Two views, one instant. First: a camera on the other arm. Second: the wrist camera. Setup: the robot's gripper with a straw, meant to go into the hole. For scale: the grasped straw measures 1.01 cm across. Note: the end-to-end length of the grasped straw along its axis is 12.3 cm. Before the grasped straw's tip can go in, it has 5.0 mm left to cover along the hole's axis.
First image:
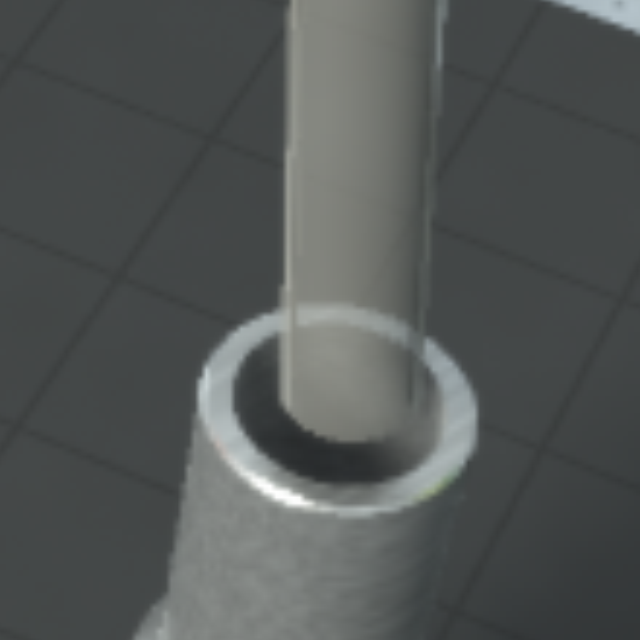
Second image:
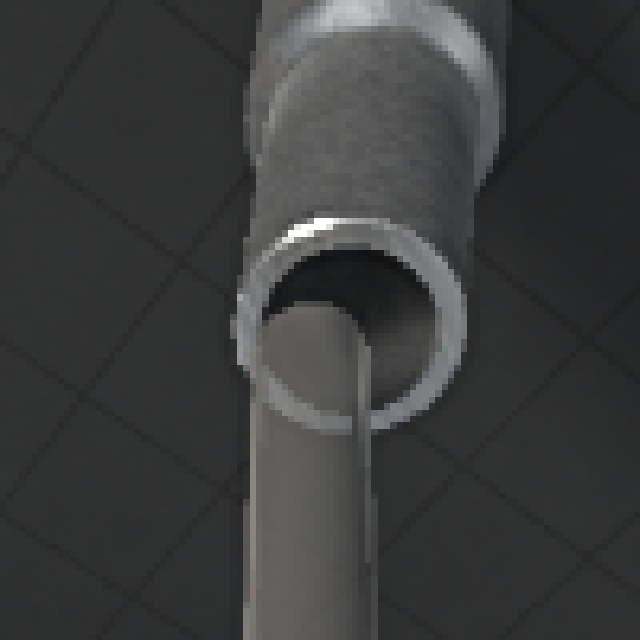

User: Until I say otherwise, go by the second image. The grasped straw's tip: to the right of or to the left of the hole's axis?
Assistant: left
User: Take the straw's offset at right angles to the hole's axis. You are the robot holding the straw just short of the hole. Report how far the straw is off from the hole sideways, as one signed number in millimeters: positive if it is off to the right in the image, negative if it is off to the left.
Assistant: -3.2 mm
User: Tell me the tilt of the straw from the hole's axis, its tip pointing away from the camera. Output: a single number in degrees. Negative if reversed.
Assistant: 5.7
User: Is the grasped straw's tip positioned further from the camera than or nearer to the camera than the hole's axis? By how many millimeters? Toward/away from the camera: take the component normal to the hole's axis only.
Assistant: 0.3 mm nearer
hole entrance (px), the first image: [339, 403]
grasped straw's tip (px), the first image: [351, 391]
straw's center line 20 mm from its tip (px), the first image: [359, 186]
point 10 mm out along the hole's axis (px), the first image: [358, 312]
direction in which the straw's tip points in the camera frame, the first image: [0.04, 0.71, 0.70]
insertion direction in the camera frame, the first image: [-0.07, 0.67, 0.74]
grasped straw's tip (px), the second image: [309, 359]
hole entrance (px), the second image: [349, 333]
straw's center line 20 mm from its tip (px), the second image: [310, 484]
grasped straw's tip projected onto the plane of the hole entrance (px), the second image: [314, 326]
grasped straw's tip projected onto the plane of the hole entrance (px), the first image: [341, 435]
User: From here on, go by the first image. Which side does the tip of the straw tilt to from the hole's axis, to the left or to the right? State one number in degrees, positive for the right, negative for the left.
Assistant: 6.6
